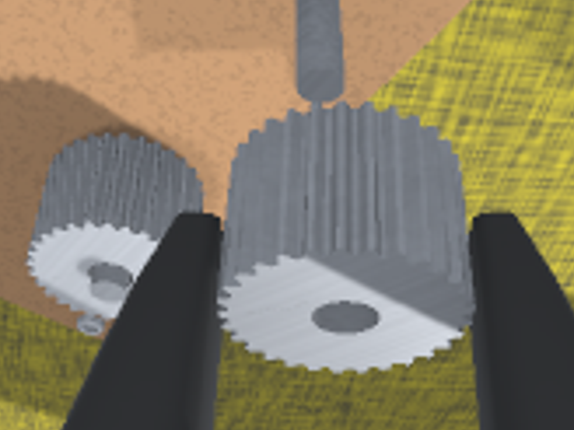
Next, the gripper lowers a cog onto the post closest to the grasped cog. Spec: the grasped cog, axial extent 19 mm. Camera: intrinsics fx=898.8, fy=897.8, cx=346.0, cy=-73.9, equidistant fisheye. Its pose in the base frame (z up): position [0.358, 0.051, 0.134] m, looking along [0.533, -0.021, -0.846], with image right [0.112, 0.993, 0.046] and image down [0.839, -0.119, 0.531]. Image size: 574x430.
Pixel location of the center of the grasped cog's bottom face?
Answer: (345, 178)
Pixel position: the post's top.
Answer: (320, 86)
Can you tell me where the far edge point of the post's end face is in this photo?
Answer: (321, 103)
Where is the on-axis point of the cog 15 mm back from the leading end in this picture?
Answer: (345, 288)
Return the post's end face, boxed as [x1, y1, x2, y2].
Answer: [296, 67, 345, 104]
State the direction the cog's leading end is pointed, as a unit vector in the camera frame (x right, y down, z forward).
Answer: [0.00, -0.59, 0.81]
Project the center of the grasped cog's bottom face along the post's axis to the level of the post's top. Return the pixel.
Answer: (342, 129)
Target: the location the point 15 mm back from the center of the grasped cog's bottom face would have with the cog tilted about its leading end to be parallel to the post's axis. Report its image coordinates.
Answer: (352, 283)
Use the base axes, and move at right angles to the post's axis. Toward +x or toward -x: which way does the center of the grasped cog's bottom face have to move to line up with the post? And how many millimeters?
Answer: -x, 7.5 mm
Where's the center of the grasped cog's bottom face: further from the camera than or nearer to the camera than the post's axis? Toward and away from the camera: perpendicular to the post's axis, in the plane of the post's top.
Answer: Further
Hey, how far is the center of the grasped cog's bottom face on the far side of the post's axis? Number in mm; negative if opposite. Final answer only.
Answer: 7.3
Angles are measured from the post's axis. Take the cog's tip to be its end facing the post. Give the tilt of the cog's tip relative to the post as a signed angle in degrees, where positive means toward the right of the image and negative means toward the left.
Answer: +3°
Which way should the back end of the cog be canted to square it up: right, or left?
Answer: It should be canted right.
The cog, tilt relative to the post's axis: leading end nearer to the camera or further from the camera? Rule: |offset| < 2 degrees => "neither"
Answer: Nearer
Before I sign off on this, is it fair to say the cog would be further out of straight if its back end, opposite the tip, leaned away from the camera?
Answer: Yes
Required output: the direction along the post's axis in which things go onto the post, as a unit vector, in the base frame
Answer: [0.00, 0.00, -1.00]
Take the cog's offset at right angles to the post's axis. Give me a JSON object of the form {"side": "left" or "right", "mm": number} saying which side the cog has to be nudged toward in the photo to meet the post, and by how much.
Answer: {"side": "left", "mm": 2.3}
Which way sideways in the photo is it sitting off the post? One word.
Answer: right
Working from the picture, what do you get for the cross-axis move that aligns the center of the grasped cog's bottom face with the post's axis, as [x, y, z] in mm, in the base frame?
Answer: [-7.5, -1.7, 0.0]
